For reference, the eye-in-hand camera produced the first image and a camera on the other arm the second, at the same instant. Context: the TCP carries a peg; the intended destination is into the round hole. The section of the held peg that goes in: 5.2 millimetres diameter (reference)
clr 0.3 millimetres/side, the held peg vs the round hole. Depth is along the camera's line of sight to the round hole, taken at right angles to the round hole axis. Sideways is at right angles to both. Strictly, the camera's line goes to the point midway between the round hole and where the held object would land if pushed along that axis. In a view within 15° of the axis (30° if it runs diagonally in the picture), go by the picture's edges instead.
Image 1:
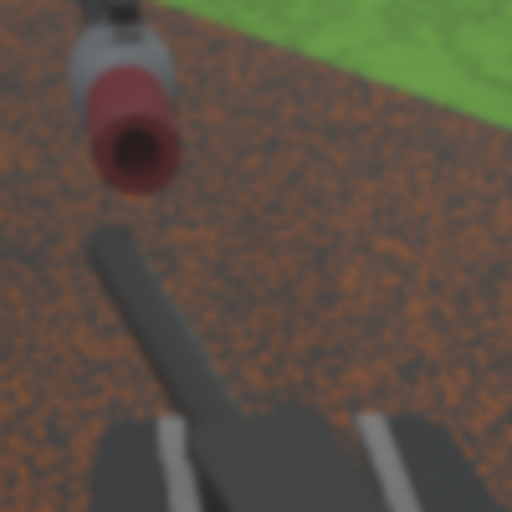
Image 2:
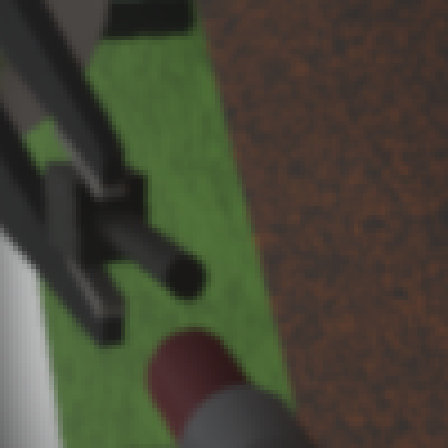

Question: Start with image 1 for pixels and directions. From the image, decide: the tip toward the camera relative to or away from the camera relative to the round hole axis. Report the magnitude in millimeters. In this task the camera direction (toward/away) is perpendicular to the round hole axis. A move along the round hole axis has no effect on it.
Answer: 3.9 mm away
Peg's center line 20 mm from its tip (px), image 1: (182, 367)
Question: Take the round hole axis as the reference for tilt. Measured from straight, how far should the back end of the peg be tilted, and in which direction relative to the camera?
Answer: 5°, toward the camera
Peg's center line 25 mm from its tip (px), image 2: (130, 234)
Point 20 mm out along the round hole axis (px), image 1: (155, 247)
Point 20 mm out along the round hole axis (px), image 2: (128, 280)
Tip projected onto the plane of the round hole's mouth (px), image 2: (225, 329)
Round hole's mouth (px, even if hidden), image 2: (187, 370)
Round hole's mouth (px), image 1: (137, 153)
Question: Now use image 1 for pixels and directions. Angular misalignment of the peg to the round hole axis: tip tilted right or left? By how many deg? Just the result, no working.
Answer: 14 deg left
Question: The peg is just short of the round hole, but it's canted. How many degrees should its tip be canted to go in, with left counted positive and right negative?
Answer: -14°
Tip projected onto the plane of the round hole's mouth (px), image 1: (102, 193)
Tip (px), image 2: (186, 277)
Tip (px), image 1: (110, 247)
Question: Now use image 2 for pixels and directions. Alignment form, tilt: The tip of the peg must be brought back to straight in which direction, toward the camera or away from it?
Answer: The tip must be brought back 14° away from the camera.
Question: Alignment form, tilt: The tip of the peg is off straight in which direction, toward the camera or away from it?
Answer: The tip is off straight by 14° toward the camera.
